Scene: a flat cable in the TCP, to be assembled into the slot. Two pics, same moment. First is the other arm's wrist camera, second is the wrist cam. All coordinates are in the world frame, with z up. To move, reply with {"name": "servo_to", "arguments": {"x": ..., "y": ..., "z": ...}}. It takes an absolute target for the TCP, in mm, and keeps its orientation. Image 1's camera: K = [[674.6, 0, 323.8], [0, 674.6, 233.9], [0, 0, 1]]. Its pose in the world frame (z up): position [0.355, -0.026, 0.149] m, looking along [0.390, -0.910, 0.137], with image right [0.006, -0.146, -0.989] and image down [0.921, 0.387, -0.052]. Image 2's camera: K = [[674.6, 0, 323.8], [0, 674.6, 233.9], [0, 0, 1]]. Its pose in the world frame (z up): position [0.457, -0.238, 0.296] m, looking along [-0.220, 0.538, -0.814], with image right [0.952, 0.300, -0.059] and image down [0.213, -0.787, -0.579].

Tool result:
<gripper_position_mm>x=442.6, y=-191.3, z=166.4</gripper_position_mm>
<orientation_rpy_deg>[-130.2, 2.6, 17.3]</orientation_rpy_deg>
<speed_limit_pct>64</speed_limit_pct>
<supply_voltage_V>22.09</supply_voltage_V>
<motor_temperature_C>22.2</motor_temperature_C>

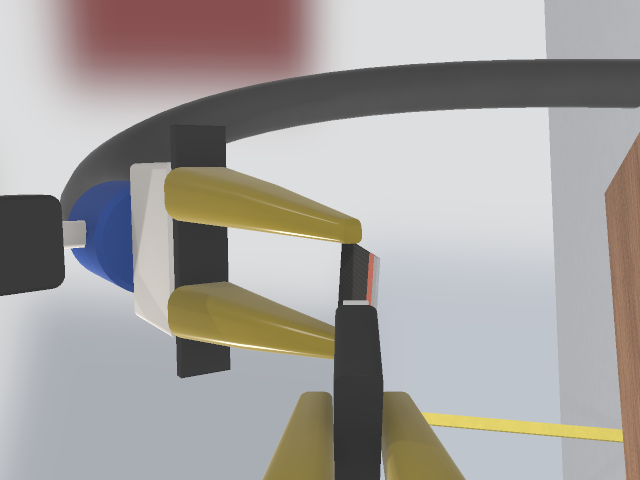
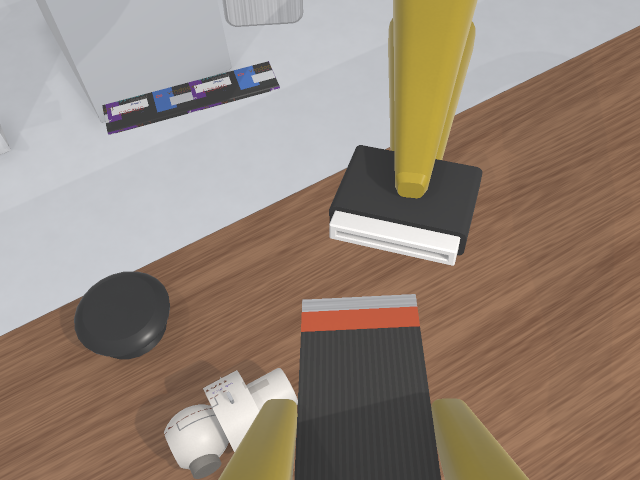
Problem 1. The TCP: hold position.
{"name": "servo_to", "arguments": {"x": 442.6, "y": -191.3, "z": 166.4}}
